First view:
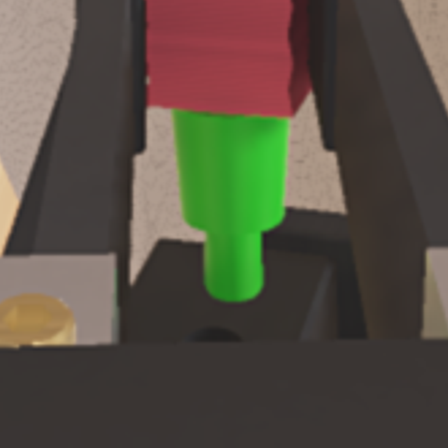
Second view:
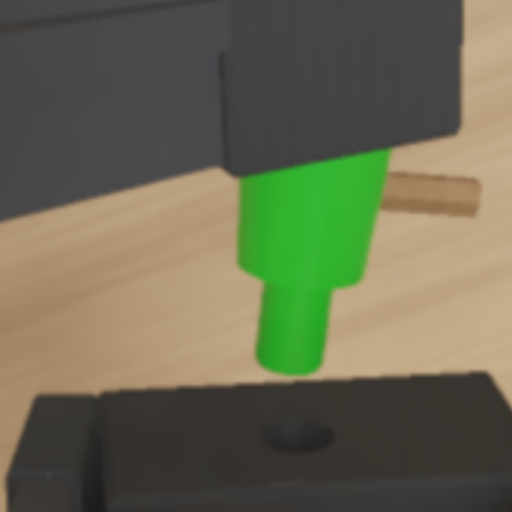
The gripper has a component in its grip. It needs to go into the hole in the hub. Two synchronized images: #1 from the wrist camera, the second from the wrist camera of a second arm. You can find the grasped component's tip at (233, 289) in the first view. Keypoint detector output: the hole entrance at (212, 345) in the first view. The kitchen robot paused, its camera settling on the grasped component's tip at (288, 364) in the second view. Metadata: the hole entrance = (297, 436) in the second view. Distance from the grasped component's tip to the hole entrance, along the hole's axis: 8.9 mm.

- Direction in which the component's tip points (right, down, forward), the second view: [-0.11, 0.91, 0.39]

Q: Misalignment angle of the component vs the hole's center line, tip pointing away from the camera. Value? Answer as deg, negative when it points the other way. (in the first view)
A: -6
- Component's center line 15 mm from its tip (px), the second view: (308, 204)
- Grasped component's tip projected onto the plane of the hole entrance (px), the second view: (287, 452)

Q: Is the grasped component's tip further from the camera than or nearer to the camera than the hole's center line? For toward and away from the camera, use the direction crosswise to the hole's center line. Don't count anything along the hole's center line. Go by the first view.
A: Nearer

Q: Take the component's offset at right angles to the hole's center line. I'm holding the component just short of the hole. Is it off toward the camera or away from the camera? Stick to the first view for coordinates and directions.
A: It's off toward the camera.
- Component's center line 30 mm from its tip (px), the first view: (229, 36)

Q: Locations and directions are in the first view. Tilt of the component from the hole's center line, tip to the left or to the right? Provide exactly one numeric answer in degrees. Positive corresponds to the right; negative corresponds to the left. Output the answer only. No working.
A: -1
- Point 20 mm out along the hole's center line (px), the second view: (299, 234)
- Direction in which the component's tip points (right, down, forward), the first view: [0.02, 0.98, 0.19]
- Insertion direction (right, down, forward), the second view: [0.00, 0.91, 0.41]
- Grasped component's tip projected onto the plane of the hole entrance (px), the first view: (236, 356)
